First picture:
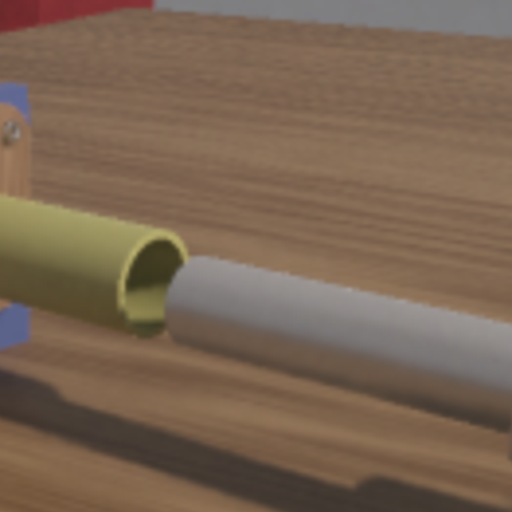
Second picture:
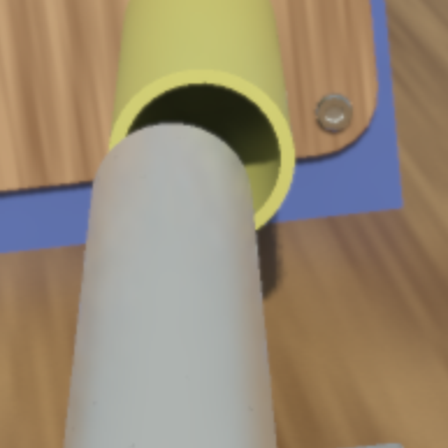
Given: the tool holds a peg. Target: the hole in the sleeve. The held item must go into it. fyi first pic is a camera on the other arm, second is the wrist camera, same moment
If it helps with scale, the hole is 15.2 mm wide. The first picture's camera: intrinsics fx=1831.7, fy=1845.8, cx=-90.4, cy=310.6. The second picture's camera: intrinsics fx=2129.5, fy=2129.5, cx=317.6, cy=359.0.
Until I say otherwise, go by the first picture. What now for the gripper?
Shift the peg 1.1 mm toward the top of the picture and 2.5 mm away from the viewer. Then slide it straight in.
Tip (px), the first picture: [194, 301]
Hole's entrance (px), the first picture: [154, 284]
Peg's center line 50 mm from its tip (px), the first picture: [481, 372]
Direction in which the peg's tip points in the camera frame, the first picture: [-0.68, -0.20, 0.71]
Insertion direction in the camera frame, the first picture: [-0.67, -0.20, 0.71]
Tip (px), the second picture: [172, 200]
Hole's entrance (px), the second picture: [201, 159]
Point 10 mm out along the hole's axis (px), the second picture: [202, 193]
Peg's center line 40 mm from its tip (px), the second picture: [170, 380]
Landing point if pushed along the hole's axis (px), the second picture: [172, 164]
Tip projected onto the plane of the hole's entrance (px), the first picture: [143, 289]
